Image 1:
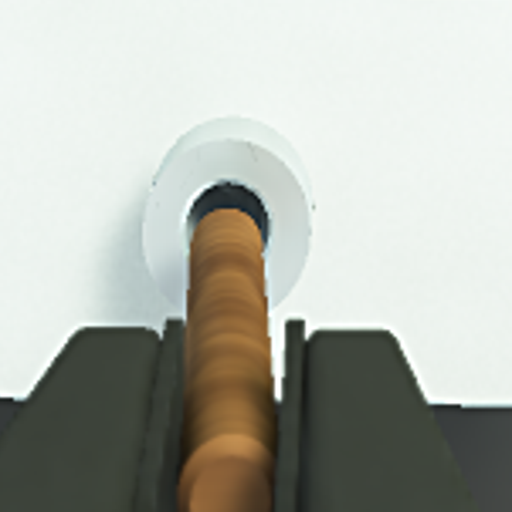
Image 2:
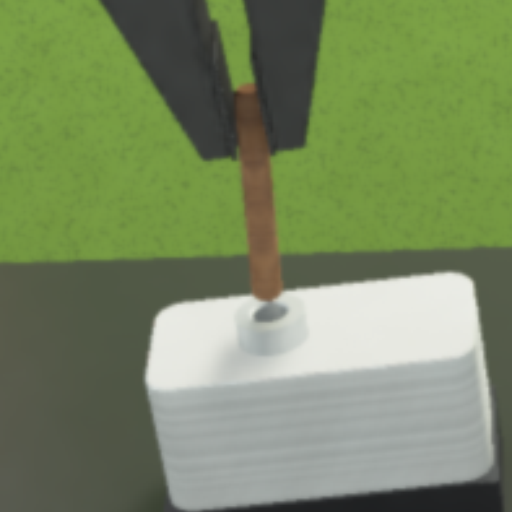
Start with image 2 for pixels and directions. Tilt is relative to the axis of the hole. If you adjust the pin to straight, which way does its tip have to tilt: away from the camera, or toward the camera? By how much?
Away from the camera, 3 degrees
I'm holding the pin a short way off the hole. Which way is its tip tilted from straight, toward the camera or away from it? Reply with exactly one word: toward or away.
toward
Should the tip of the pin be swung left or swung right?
It should be swung right.
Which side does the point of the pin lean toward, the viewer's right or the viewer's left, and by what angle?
The viewer's left, 5°
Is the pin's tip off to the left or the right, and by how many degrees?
The left, 5°
